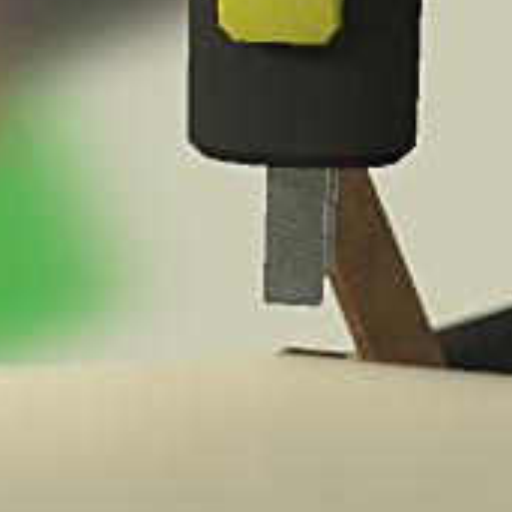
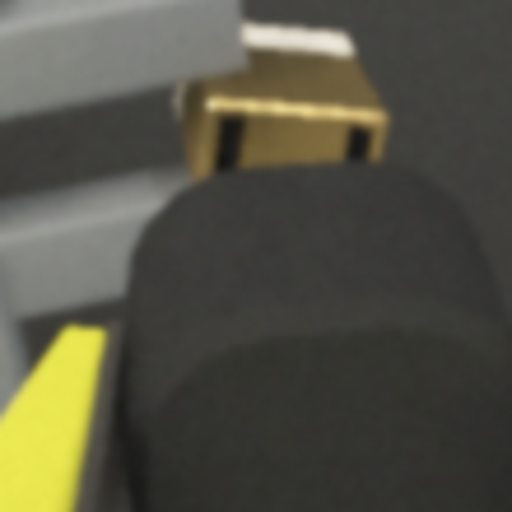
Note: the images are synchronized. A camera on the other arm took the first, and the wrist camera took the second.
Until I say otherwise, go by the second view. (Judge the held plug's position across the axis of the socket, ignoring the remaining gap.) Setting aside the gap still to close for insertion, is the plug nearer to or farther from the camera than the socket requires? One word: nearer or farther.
nearer

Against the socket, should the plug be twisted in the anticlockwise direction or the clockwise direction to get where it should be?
clockwise

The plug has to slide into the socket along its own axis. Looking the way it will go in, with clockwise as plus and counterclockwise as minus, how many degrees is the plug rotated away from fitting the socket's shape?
-10.1°

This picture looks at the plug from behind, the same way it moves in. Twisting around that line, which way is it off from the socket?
Counterclockwise.

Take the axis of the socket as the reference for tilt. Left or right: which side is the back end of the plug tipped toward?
Left

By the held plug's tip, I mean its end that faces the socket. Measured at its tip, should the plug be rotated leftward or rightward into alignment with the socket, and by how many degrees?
Leftward, 3.9°

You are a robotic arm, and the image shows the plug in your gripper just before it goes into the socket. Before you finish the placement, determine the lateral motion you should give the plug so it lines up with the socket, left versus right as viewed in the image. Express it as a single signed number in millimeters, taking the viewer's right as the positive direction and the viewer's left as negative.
+1.8 mm

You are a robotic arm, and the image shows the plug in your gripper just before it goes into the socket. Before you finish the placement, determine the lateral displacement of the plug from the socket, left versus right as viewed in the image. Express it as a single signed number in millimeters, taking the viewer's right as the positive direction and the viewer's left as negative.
-1.8 mm
